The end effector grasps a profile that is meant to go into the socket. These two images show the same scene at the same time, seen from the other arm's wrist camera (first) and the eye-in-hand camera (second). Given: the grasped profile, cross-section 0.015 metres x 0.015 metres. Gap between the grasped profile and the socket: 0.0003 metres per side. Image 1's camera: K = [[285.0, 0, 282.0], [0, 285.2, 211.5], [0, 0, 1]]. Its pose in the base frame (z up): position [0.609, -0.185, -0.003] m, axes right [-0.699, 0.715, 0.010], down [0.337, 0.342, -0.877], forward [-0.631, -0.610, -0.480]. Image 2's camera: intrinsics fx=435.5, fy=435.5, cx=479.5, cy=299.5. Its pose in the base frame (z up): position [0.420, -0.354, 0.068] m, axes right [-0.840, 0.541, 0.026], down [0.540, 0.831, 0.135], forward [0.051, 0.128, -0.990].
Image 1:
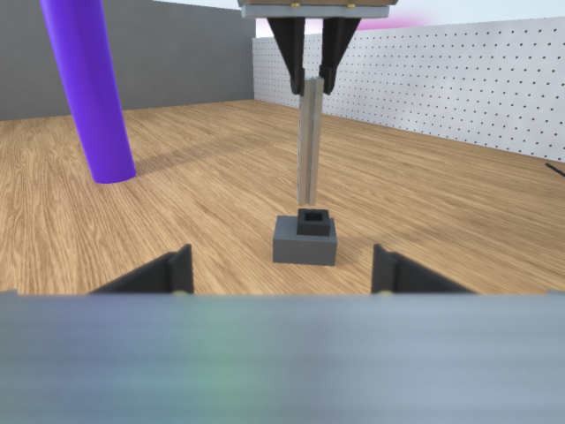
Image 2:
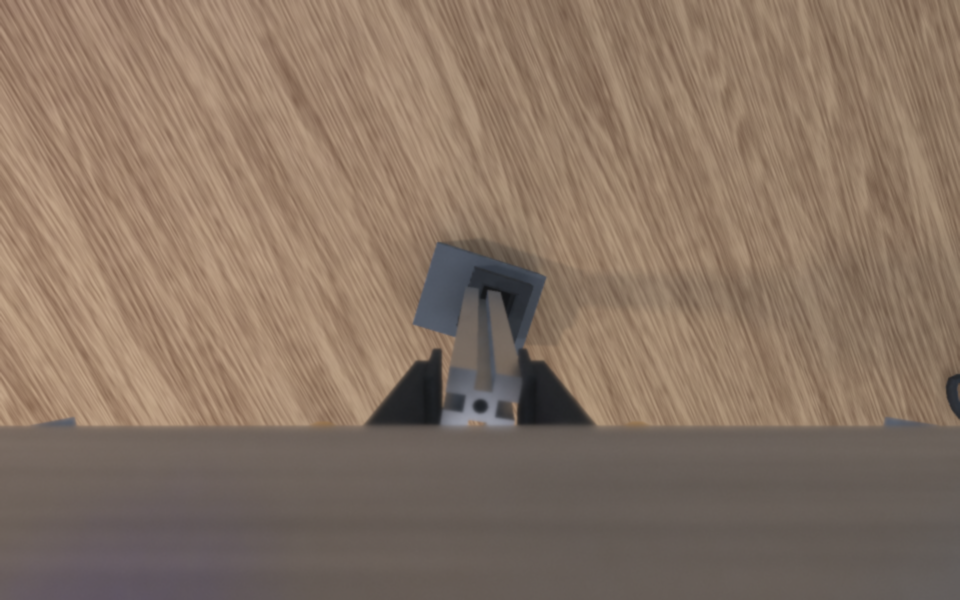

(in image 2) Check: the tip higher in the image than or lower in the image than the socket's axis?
Higher
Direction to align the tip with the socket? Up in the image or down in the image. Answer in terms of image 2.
Down
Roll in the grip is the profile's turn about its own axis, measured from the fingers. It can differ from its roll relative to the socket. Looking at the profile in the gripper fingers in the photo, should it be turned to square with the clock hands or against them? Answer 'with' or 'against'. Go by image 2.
against
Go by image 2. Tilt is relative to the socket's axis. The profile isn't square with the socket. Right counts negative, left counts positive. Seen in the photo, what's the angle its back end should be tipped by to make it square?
-2°
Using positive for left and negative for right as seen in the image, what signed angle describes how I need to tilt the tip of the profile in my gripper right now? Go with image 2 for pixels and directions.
2°
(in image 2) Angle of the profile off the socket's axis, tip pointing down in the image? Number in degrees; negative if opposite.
-3
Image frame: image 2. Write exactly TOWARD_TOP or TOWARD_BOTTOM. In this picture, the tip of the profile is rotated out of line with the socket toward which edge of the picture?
TOWARD_TOP
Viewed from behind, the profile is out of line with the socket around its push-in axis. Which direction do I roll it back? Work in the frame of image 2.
Clockwise
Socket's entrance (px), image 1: [313, 216]
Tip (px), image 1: [305, 201]
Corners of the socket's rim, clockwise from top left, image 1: [305, 211], [321, 212], [322, 220], [304, 220]
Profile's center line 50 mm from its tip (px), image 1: [308, 147]
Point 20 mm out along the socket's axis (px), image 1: [314, 196]
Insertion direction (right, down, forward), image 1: [-0.01, 0.88, 0.48]
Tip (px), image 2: [480, 306]
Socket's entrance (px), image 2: [495, 306]
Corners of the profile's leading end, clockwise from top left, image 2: [465, 286], [500, 292], [494, 325], [460, 320]
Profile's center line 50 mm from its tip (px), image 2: [480, 338]
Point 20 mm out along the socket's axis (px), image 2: [497, 313]
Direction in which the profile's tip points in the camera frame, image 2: [0.00, -0.19, 0.98]
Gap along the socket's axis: 0.014 m
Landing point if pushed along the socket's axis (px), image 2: [479, 301]
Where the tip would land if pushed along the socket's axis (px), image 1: [305, 215]
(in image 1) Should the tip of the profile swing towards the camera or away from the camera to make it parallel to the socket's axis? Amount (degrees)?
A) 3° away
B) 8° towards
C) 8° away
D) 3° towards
D
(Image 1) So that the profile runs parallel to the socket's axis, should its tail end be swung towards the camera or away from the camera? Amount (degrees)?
Away, 3°
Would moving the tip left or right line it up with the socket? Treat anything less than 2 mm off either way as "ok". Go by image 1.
Right
